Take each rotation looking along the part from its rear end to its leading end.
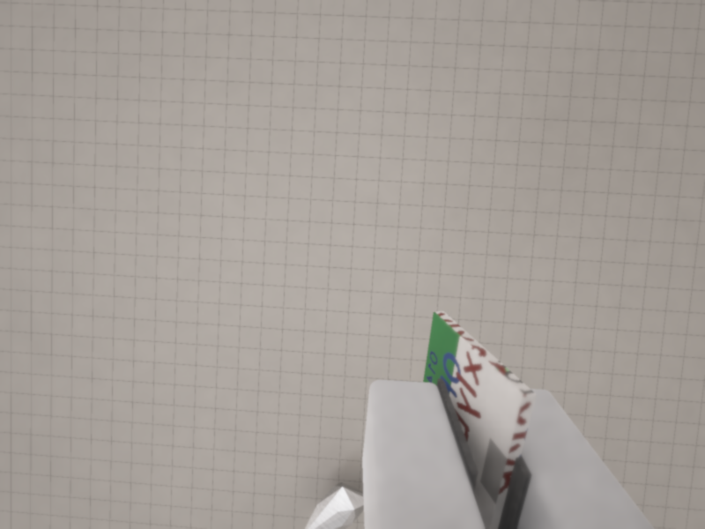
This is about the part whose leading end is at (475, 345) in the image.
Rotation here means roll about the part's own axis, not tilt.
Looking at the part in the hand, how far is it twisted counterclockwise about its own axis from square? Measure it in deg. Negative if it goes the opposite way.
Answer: -16
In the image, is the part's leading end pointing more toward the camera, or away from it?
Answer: toward
